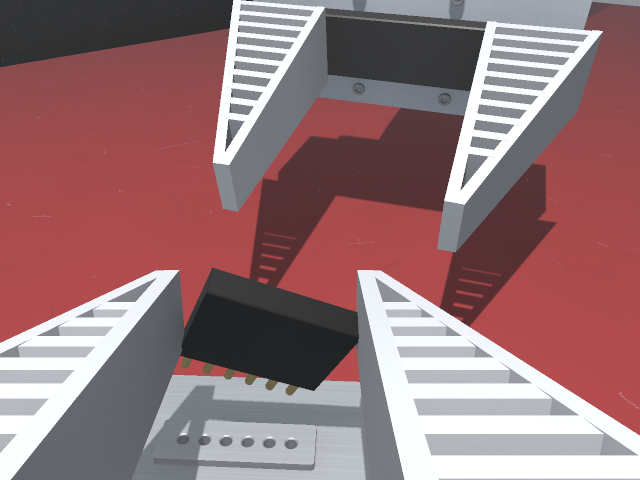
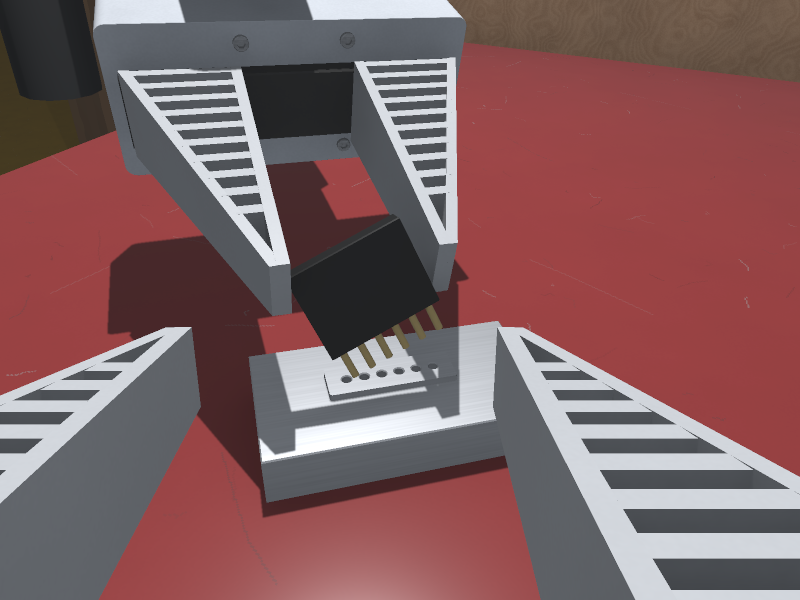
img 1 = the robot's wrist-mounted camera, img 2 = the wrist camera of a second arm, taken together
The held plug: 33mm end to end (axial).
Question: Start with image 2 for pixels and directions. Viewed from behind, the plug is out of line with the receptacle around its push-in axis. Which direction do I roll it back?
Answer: Clockwise
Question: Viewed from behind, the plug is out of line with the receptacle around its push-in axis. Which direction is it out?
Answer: Counterclockwise
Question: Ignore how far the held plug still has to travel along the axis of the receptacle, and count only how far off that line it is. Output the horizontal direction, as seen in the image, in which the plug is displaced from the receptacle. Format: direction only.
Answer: right
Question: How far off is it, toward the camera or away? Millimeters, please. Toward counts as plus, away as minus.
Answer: +6.8 mm
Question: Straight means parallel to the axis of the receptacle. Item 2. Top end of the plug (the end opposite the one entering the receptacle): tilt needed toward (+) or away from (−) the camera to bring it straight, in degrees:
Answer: 9.5°
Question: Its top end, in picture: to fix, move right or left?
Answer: right
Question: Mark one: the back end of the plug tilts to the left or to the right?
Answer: left
